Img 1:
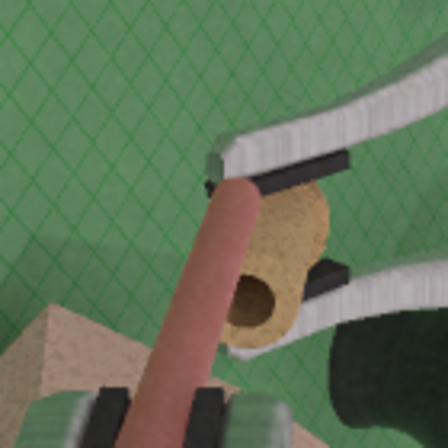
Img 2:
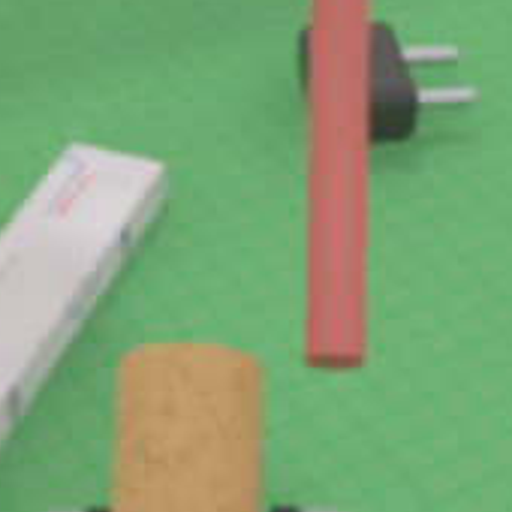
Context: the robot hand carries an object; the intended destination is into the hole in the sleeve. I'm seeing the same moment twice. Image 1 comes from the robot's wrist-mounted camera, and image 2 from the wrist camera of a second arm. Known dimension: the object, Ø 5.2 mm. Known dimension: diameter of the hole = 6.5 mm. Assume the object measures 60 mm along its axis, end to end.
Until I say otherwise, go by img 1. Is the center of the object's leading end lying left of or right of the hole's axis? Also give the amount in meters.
0.0041 m left
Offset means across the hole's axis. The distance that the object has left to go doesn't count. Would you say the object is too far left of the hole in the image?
Yes
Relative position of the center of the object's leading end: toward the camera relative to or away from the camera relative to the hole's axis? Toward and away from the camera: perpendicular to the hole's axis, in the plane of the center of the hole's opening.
toward
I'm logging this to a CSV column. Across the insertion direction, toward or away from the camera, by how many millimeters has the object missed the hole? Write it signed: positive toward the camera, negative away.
11.2
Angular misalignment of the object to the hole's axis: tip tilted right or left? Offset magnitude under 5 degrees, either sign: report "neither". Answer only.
neither
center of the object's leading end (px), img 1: (236,199)
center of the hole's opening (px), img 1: (245,301)
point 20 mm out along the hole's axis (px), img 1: (221,385)
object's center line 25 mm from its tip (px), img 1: (203,295)
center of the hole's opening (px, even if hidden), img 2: (191,362)
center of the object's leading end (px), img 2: (335,362)
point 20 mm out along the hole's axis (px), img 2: (200,142)
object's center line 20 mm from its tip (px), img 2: (337,143)
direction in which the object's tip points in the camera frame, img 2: [0.01, 0.96, -0.27]
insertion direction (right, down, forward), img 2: [0.01, 0.96, -0.27]
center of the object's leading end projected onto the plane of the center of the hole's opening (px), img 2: (335,363)
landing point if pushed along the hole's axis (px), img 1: (236,199)
